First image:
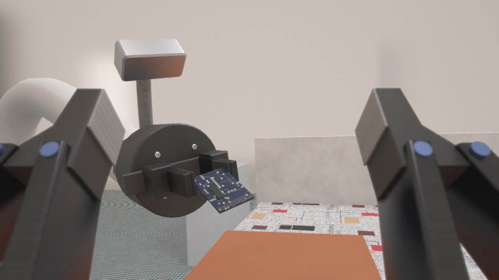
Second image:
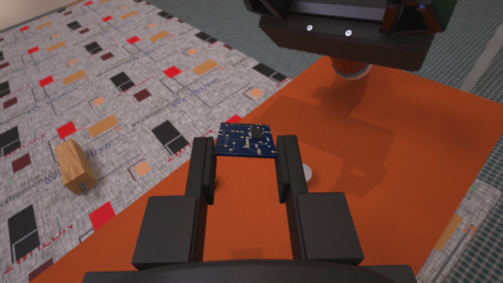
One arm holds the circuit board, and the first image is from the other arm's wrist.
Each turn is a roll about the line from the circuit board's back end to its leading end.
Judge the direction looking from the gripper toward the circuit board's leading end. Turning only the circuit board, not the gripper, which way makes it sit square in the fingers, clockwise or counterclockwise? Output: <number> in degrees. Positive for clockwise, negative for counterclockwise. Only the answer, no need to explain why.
-5
